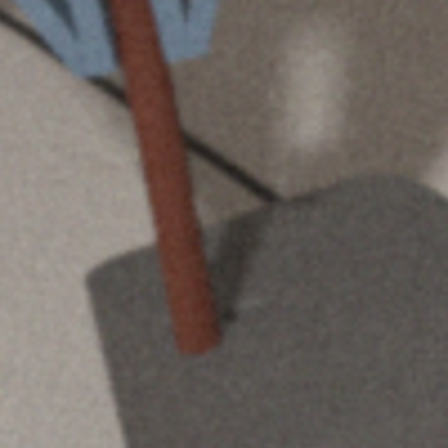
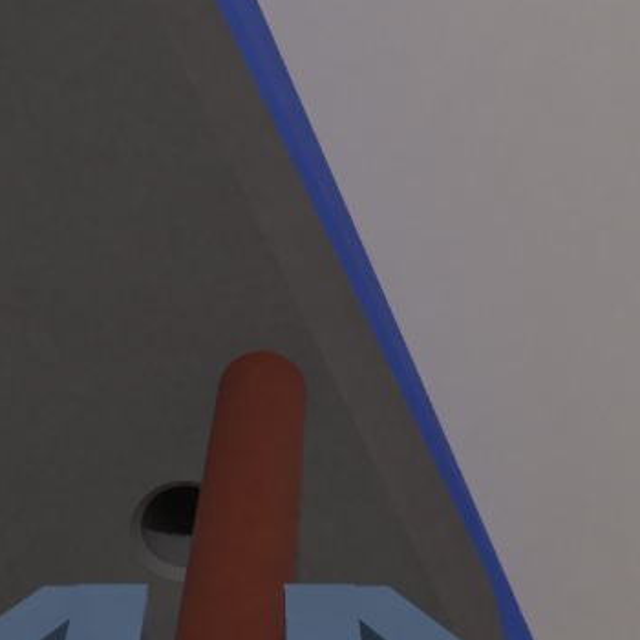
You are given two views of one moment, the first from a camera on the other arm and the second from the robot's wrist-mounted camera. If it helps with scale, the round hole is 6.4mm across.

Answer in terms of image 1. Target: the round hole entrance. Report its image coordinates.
(244, 310)

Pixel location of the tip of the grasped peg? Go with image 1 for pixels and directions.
(199, 344)

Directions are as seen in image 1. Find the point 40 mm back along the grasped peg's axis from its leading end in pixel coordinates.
(146, 68)

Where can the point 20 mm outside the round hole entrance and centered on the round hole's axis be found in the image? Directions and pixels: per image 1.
(214, 178)

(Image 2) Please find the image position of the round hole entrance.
(185, 531)

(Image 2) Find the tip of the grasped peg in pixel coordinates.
(262, 393)

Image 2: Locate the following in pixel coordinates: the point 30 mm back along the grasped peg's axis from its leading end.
(239, 590)

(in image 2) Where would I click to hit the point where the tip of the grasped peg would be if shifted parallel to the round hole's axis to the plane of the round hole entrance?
(262, 391)

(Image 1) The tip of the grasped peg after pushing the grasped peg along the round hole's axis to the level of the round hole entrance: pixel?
(199, 346)

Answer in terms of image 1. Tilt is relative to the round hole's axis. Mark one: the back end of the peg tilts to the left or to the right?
right

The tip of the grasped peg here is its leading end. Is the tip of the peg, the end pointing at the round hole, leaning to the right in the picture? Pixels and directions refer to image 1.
No

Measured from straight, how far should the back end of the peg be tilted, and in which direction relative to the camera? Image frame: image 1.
2.4°, away from the camera

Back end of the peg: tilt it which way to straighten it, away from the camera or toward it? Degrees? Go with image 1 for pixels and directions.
Away from the camera, 2.4°

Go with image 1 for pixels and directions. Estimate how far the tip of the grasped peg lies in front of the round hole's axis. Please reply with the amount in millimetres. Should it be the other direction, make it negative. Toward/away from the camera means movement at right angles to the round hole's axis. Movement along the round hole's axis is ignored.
9.6

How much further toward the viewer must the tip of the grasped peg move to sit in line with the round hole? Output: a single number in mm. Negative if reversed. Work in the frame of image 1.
-9.6
